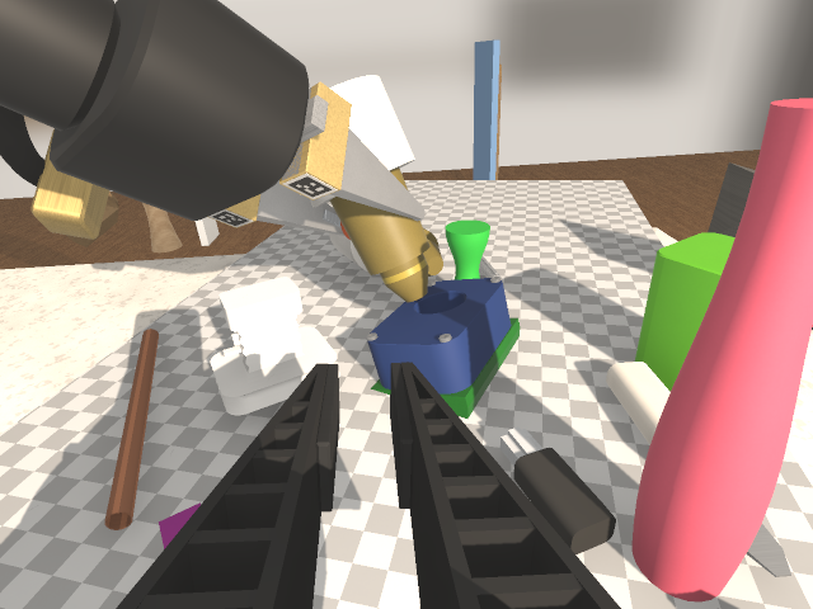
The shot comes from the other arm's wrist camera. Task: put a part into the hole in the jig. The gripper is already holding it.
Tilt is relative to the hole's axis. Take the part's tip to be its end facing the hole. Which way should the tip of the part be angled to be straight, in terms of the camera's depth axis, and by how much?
Away from the camera, 6.9°

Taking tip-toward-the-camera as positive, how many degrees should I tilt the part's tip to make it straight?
-6.9 degrees

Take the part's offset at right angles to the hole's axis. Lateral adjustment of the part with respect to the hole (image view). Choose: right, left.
Right

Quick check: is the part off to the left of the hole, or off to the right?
It's off to the left.

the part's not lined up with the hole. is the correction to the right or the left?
to the right

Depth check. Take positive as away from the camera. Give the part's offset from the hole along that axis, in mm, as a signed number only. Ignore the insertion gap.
+7.4

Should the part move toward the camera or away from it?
toward

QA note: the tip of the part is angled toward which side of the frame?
Right

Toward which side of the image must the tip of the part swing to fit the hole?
Left
